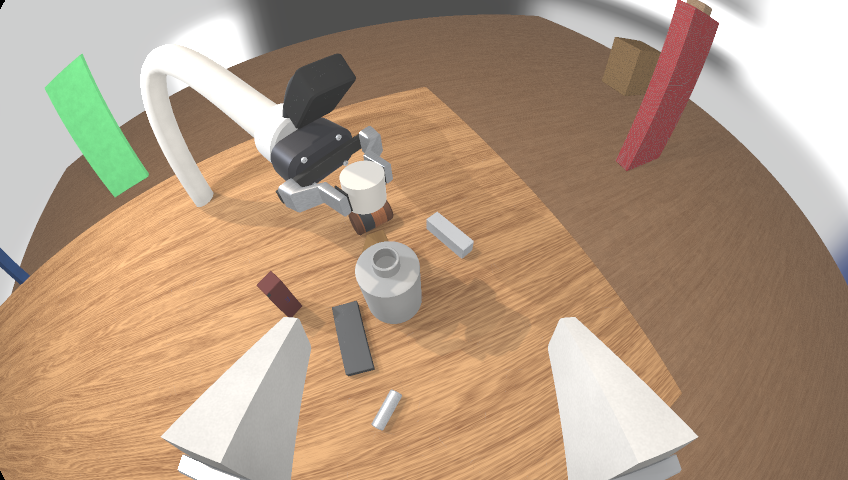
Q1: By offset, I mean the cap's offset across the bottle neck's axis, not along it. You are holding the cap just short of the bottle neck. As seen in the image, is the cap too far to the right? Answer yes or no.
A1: No
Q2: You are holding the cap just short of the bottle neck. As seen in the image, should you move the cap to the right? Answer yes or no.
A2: Yes
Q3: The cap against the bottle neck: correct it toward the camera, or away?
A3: toward the camera
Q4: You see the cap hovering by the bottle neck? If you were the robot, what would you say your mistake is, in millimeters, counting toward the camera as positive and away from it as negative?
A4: -6 mm
